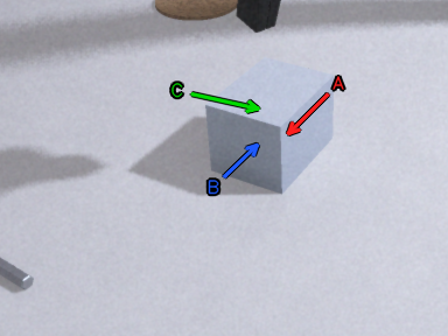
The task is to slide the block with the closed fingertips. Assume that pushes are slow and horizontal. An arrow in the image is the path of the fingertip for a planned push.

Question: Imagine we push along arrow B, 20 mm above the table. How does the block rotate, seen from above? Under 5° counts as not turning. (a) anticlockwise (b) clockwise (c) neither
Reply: c
